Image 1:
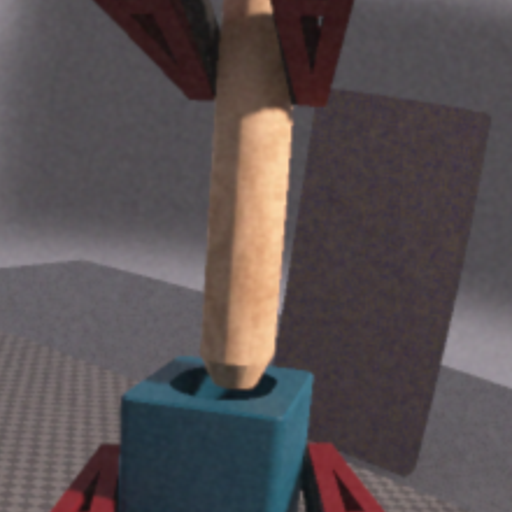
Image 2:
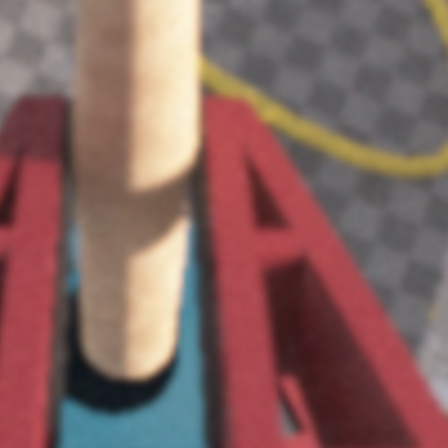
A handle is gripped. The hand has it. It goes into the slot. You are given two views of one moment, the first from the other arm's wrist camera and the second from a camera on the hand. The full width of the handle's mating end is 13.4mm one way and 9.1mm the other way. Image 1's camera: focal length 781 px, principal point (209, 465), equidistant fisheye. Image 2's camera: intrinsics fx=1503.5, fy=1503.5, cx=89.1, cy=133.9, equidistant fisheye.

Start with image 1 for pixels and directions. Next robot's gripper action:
It's lined up and straight, so push it straight in.
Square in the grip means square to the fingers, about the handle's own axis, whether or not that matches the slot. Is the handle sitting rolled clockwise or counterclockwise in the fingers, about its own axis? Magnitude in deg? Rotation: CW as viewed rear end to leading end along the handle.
0 degrees
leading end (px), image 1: (235, 381)
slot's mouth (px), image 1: (224, 382)
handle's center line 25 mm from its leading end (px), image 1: (248, 199)
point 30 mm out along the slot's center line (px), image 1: (239, 163)
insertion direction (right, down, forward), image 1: [-0.06, 0.93, 0.36]
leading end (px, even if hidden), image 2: (127, 328)
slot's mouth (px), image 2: (113, 332)
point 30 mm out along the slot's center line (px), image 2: (114, 215)
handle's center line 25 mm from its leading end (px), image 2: (130, 233)
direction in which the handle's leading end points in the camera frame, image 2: [0.01, 0.46, 0.89]
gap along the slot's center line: 0 mm
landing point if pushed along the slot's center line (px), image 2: (127, 328)
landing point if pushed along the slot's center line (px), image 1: (235, 382)
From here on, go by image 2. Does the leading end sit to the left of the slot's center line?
no
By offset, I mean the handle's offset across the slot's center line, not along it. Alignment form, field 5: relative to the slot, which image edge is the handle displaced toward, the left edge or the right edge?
Right edge
